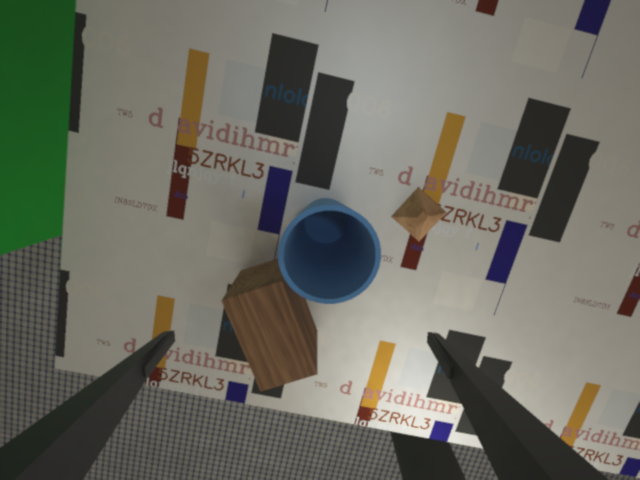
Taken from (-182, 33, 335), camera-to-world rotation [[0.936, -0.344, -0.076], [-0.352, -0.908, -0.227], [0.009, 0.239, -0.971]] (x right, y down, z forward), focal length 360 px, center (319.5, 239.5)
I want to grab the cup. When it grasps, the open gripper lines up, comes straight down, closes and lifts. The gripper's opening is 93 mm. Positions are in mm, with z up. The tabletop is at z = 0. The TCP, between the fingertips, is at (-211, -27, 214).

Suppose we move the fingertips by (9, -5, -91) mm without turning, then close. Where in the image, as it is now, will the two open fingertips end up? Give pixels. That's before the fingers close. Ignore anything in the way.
(248, 263) and (399, 264)

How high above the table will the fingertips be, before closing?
124 mm

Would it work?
No.

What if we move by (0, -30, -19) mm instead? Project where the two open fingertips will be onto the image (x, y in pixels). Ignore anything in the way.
(221, 370) and (432, 371)

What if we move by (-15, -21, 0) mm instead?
(163, 394) and (404, 395)

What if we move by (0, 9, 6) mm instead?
(157, 321) and (424, 323)

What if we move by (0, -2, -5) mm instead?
(182, 333) and (424, 335)

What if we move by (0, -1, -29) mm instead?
(201, 306) and (408, 307)

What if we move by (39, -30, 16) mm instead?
(301, 396) and (575, 397)

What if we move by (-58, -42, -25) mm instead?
(123, 423) and (319, 424)

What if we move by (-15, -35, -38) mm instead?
(208, 367) and (395, 368)
